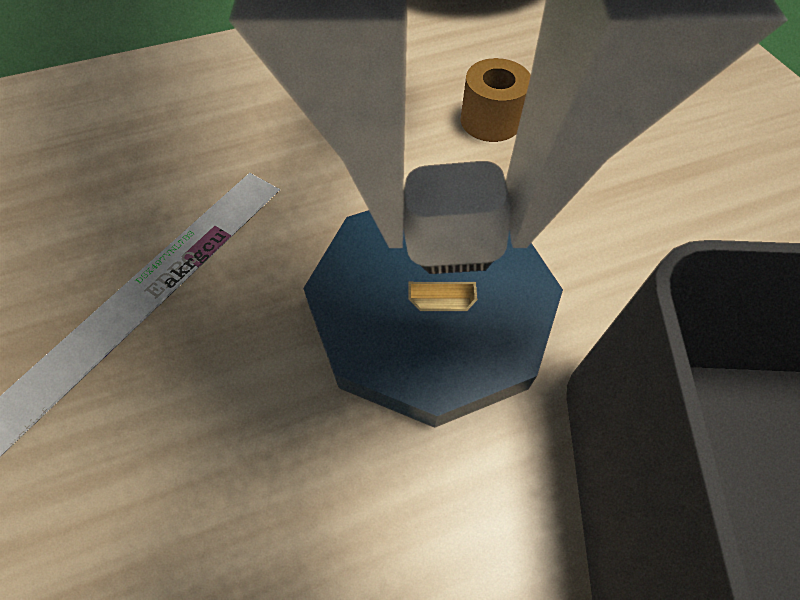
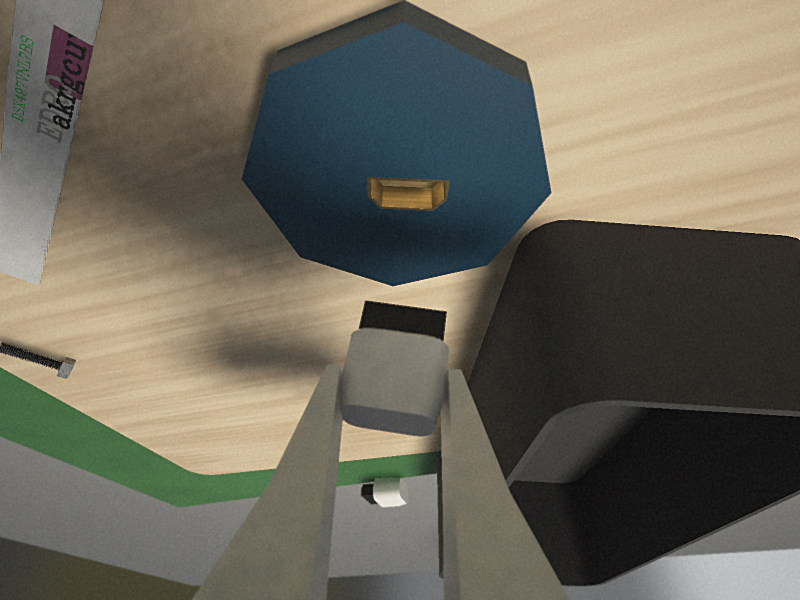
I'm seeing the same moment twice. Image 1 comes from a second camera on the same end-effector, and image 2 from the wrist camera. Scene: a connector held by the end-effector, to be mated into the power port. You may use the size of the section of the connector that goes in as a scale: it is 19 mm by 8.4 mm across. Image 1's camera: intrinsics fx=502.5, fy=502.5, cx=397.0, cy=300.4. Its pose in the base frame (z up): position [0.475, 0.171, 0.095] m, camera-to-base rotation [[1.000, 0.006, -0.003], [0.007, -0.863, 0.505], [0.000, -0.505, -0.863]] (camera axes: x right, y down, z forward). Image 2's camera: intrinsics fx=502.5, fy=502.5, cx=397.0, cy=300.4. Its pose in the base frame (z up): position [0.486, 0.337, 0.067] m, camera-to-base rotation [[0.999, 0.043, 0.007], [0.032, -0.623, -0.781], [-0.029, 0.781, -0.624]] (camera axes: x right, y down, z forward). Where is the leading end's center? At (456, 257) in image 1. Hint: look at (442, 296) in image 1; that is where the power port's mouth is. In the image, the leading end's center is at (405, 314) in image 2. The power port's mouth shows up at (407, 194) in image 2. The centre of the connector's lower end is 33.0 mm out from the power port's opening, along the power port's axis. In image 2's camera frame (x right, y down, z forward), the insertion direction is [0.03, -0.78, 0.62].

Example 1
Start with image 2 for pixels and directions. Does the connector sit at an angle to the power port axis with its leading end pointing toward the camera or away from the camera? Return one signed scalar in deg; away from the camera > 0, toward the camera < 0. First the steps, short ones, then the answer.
If it were straight, the connector would be seen about 53° from end-on
It's seen about 57° from end-on
Its rear end leans 57 - 53 = 4° away from the camera, so its leading end points toward the camera
Final answer: -4
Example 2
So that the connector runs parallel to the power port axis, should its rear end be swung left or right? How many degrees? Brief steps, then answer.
Leading end at (405, 314)
20 mm back along its center line: (392, 392)
If it were straight, that would be at (403, 390)
The difference has a component of 11.3 px left
At about 4.69 px/mm, that's 11.3 / 4.69 = 2.4 mm
Its rear end leans asin(2.4 / 20) = 7° that way, so its leading end points right
Final answer: 7° right
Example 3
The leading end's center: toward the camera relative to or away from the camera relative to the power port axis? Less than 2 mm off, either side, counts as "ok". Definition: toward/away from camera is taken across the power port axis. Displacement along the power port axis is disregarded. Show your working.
Image 2: leading end at (405, 314), power port at (407, 194)
Image 1: leading end at (456, 257), power port at (442, 296)
Let g be the gap along the axis, d the offset away from image 2's camera, and s the offset to the right in image 2
s ≈ 0.1 mm
In image 2 it looks 27.8 mm out along the axis: 0.63 g + 0.77 d = 27.8
In image 1 it looks 9.7 mm out along the axis: 0.52 g - 0.84 d + 0.17 s = 9.7
Solving: g = 33.1 mm, d = 9.0 mm
Final answer: Away
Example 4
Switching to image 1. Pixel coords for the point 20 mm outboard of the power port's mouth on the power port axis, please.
(448, 258)
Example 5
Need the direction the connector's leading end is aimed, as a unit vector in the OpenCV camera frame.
[0.12, 0.43, 0.89]
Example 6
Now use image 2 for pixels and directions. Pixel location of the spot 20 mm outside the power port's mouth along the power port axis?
(406, 248)
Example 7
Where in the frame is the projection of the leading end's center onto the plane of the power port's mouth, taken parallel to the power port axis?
(407, 220)
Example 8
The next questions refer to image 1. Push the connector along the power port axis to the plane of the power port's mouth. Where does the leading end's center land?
(445, 321)
